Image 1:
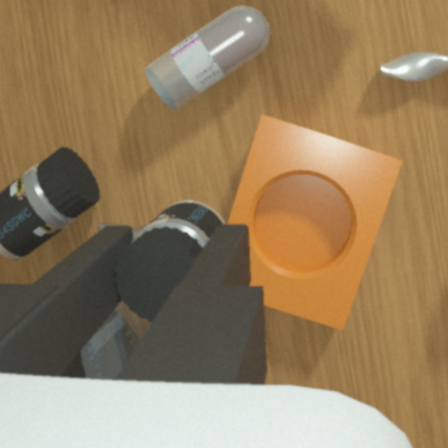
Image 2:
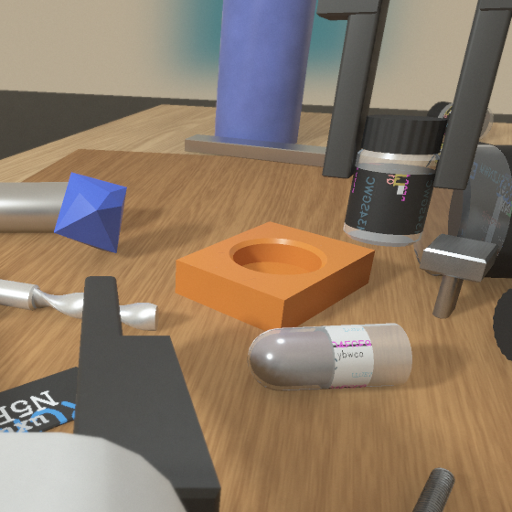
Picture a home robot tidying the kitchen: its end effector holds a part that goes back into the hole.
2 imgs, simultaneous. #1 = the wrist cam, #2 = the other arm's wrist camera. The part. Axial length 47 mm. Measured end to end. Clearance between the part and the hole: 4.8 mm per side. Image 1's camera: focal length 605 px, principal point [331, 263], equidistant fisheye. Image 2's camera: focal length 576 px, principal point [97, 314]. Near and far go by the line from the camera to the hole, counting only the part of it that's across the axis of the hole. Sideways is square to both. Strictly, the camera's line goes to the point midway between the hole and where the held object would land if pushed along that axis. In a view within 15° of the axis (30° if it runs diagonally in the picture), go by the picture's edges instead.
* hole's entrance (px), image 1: [301, 225]
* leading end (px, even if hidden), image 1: [191, 237]
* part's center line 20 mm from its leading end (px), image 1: [179, 253]
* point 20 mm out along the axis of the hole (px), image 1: [298, 233]
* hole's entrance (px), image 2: [277, 255]
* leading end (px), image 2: [380, 237]
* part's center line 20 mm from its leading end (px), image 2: [390, 189]
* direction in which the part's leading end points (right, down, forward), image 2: [-0.02, 0.92, 0.39]
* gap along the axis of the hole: 14.2 mm
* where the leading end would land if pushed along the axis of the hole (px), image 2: [373, 269]
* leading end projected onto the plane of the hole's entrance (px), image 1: [200, 231]
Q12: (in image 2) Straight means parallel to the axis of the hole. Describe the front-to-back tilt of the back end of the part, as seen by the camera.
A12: Leaning away from the camera
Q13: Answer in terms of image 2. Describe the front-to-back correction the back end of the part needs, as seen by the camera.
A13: Leaning toward the camera
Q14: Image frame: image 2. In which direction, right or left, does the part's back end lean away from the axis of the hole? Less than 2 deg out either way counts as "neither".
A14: neither
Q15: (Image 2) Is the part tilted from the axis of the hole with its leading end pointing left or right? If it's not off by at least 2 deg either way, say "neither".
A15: neither
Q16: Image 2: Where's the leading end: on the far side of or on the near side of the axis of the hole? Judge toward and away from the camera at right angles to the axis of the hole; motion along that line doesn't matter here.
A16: near side
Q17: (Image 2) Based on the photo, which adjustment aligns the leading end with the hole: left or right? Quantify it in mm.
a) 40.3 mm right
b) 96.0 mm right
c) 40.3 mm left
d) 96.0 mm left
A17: c
